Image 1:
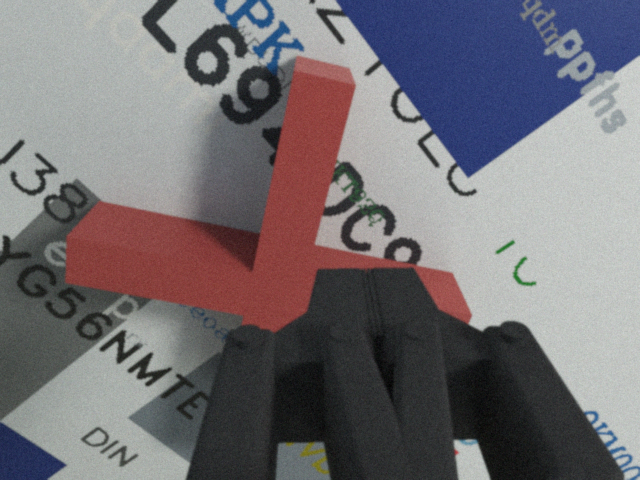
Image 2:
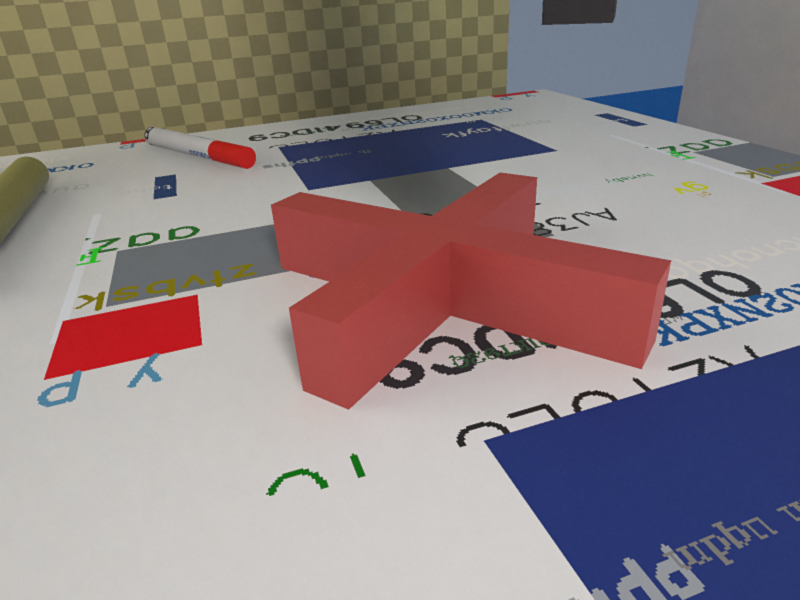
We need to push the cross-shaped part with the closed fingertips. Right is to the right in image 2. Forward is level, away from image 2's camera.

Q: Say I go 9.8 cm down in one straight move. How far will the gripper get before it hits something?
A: About 7.6 cm
